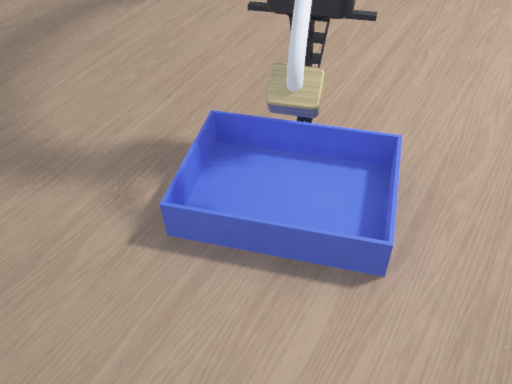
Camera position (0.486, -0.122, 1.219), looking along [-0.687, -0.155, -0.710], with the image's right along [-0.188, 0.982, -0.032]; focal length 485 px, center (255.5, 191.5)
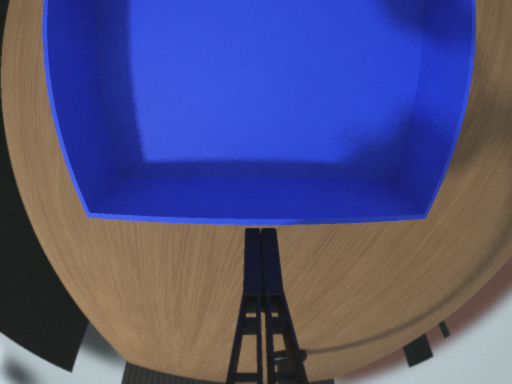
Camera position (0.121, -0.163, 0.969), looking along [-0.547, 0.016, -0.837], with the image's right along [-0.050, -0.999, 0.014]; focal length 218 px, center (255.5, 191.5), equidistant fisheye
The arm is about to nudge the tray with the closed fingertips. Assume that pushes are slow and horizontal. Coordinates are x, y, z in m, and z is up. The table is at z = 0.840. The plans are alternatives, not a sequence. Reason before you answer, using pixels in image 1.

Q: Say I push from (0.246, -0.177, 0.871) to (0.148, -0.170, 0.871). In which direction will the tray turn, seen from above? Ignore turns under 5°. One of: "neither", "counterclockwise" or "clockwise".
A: Center of mass: (288, 189)
Path: (258, 273) to (283, 194)
The line of the push goes through the center of mass.
That leaves almost no lever to turn it.
Answer: neither

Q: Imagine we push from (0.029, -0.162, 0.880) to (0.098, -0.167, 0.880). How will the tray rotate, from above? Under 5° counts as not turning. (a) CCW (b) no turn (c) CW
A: Center of mass: (288, 189)
Path: (305, 117) to (293, 155)
The line of the push goes through the center of mass.
That leaves almost no lever to turn it.
Answer: b
